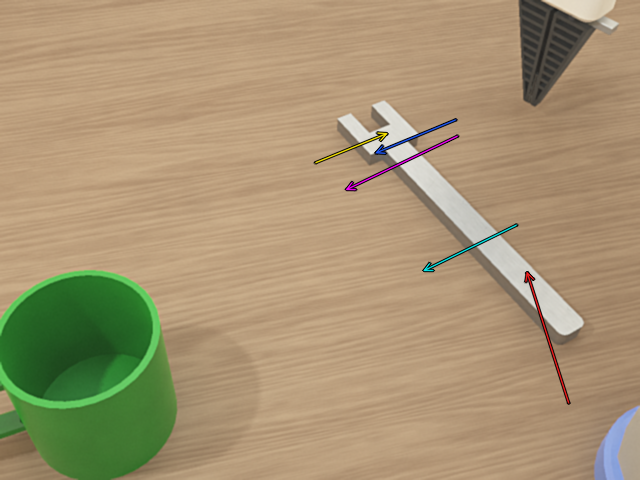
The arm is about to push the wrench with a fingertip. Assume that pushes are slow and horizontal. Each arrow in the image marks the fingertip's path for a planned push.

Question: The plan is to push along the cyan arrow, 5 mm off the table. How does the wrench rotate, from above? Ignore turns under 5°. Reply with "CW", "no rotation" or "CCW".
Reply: CW
